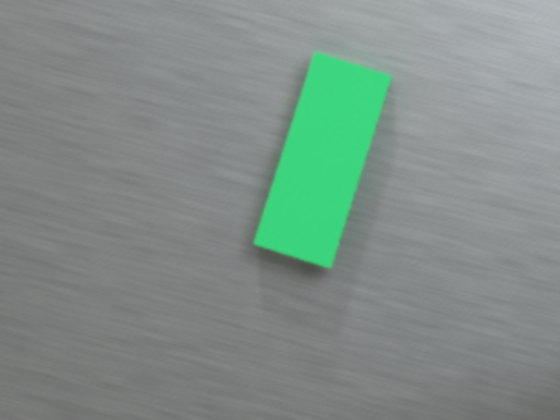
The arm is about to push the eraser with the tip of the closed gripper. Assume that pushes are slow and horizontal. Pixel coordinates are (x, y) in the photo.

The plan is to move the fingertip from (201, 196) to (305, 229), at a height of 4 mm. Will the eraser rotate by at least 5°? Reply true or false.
true

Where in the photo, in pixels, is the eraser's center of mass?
(323, 159)
